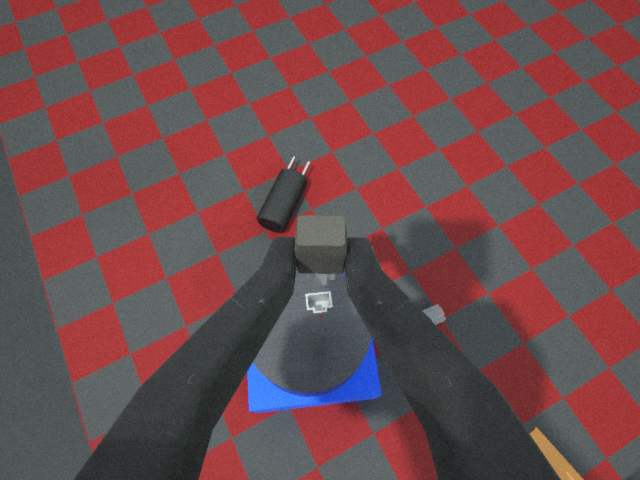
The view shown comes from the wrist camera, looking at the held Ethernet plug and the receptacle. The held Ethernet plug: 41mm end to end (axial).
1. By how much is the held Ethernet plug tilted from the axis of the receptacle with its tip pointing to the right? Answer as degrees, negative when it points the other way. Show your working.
Tip at [320, 272]
30 mm back along its center line: [320, 243]
If it were straight, that would be at [320, 243]
The difference has a component of 0.0 px to the left
At about 2.83 px/mm, that's 0.0 / 2.83 = 0.0 mm
Its rear end leans asin(0.0 / 30) = 0° that way
Final answer: 0
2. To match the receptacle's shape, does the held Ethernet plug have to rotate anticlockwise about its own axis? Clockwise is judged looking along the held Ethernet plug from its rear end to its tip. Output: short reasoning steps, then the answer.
Across its tip, its midline runs from [306, 272] to [334, 272]
Matched to the receptacle, that would run from [306, 273] to [334, 270]
So it's rolled about 7° clockwise
Final answer: Yes
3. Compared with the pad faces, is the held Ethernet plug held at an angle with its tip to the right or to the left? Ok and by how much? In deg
0°
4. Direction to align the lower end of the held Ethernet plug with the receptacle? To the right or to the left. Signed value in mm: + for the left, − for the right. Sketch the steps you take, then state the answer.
Tip at [320, 272], receptacle at [318, 300]
Gap along the axis ≈ 60.2 mm
Pushed straight in, it lands at [320, 309]
Its miss has a component of 1.4 px to the right
Scale that way ≈ 1.82 px/mm
Offset = 1.4 / 1.82 = 0.8 mm
Final answer: 0.8
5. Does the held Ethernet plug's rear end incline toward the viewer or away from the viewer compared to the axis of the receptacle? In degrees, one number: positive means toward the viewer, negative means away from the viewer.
0
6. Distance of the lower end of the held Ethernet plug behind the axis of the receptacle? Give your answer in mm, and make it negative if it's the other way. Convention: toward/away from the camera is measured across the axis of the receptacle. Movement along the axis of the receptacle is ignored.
-4.8
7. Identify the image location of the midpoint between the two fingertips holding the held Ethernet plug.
[320, 251]
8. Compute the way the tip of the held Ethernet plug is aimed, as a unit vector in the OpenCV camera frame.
[0.00, 0.40, 0.91]
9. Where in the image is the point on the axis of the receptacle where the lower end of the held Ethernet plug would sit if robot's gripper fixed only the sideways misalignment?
[318, 261]
